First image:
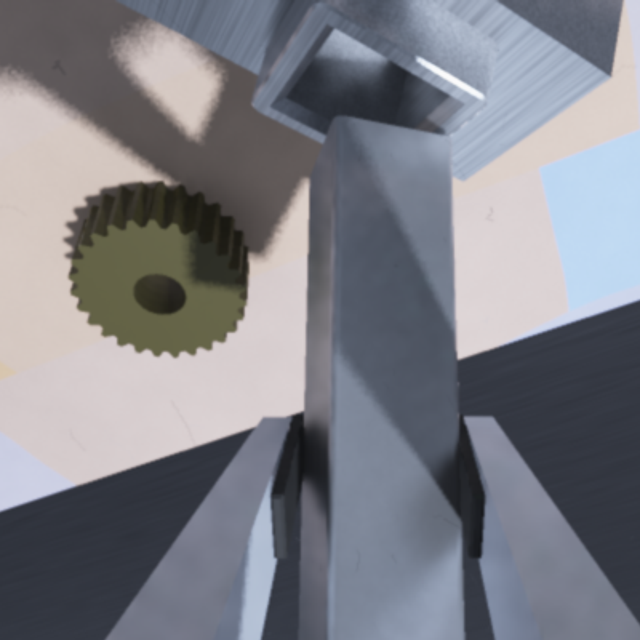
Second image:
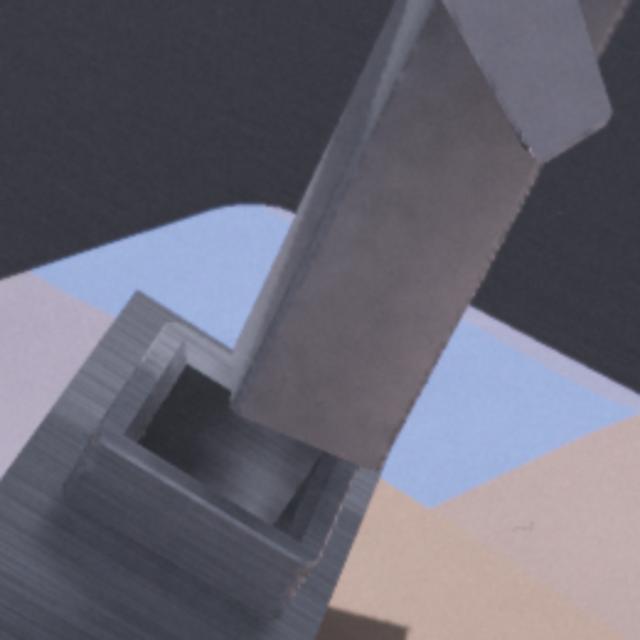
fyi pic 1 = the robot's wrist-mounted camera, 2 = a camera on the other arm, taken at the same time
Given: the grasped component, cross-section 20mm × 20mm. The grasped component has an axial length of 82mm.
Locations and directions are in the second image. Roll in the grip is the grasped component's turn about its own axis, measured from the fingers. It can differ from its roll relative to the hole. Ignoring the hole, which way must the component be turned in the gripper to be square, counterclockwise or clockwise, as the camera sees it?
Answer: It must be turned counterclockwise in the gripper.

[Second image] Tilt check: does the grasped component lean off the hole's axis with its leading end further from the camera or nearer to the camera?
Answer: Nearer

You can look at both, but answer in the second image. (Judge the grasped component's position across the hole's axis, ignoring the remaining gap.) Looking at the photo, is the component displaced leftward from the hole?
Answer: No

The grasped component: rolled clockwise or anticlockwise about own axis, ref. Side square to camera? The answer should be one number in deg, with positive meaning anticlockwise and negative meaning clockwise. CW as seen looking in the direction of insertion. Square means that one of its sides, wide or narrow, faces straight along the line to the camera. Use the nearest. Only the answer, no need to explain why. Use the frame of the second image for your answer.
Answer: 12

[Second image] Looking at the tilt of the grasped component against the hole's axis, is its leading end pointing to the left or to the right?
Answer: Right

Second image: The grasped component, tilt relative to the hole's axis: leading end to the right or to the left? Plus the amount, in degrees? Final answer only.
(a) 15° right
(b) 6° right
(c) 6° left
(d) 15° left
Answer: b

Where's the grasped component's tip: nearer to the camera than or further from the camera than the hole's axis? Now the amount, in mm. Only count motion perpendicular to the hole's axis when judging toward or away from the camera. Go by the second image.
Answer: Further, 6.8 mm

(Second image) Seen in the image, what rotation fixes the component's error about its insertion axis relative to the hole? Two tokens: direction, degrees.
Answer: clockwise 11
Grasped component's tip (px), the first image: [377, 161]
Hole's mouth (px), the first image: [363, 105]
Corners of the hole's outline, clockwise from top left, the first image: [333, 37], [449, 104], [386, 160], [282, 106]
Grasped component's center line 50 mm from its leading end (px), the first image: [377, 447]
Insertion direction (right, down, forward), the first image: [0.20, -0.95, 0.22]
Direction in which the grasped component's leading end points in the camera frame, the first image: [0.00, -0.97, 0.23]
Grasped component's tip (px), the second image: [306, 407]
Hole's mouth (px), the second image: [241, 437]
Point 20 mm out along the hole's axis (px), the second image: [316, 321]
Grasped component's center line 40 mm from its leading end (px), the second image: [449, 121]
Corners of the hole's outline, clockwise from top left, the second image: [193, 353], [331, 440], [291, 527], [141, 435]
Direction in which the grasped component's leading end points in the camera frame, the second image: [-0.48, 0.74, 0.47]
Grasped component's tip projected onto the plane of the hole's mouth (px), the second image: [289, 432]
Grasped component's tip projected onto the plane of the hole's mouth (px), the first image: [383, 137]

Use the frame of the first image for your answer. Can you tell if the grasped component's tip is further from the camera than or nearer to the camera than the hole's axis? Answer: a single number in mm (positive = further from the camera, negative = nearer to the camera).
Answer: 6.9

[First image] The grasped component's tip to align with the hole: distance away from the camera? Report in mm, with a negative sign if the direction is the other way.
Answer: -6.9

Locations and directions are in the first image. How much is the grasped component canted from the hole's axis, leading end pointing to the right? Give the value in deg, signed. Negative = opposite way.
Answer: -12
